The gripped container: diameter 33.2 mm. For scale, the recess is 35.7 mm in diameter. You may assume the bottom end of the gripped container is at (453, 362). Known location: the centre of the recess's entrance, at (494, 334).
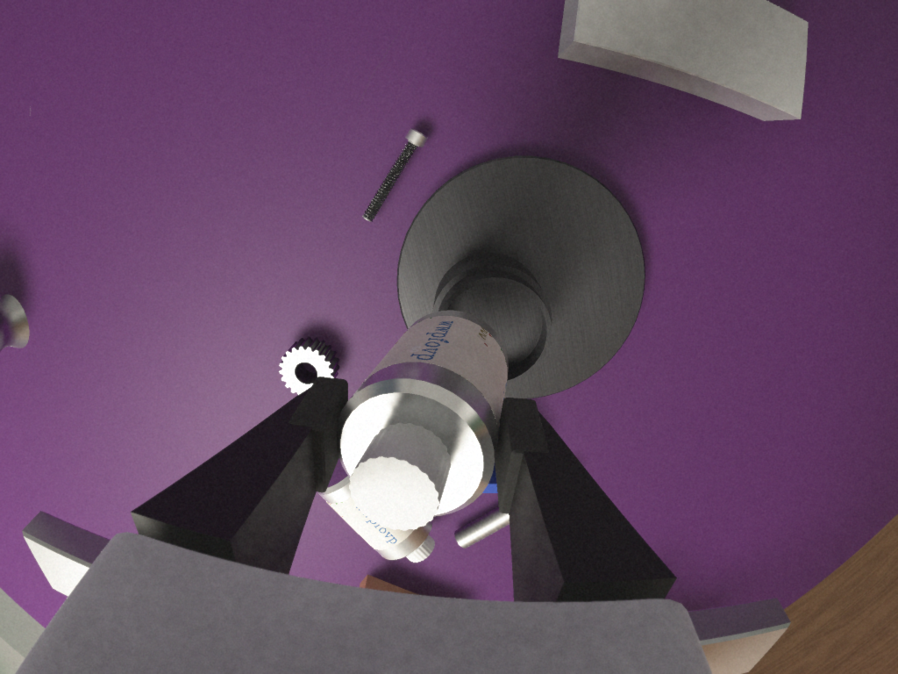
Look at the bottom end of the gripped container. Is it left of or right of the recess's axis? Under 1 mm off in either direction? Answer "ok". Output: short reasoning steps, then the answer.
Leading end at (453, 362), recess at (494, 334)
Gap along the axis ≈ 18.2 mm
Pushed straight in, it lands at (453, 339)
Its miss has a component of 40.5 px left
Scale that way ≈ 3.01 px/mm
Offset = 40.5 / 3.01 = 13.5 mm
=> left

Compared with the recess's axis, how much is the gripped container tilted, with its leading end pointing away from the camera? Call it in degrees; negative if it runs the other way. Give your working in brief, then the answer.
Leading end at (453, 362)
50 mm back along its center line: (412, 452)
If it were straight, that would be at (449, 464)
The difference has a component of 11.4 px closer to the camera
At about 4.0 px/mm, that's 11.4 / 4.0 = 2.8 mm
Its tail end leans asin(2.8 / 50) = 3° that way, so its leading end points farther from the camera
=> 3
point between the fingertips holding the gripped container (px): (422, 418)
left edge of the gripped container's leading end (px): (406, 363)
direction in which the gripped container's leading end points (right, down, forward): [0.17, -0.32, 0.93]
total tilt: 9°
